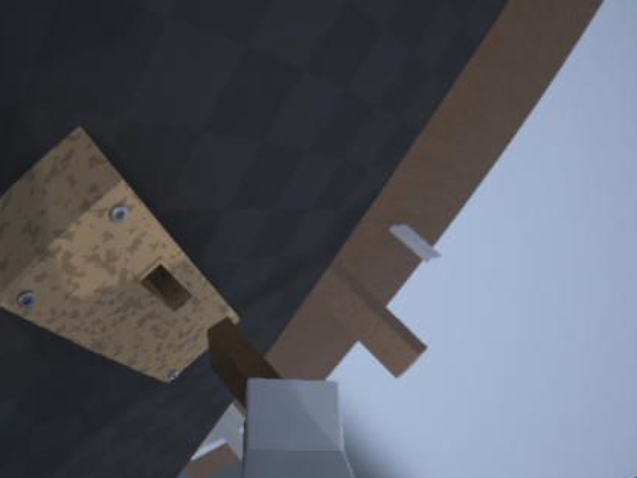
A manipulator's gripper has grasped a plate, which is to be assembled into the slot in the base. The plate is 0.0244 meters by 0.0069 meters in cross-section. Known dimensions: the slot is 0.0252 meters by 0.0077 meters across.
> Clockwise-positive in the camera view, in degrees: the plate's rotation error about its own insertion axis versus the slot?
20°
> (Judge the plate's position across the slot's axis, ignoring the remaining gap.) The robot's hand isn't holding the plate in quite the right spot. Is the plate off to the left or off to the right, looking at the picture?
It's off to the right.
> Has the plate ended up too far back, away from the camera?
Yes
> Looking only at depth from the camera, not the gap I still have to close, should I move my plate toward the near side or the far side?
Toward the near side.
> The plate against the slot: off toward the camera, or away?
away
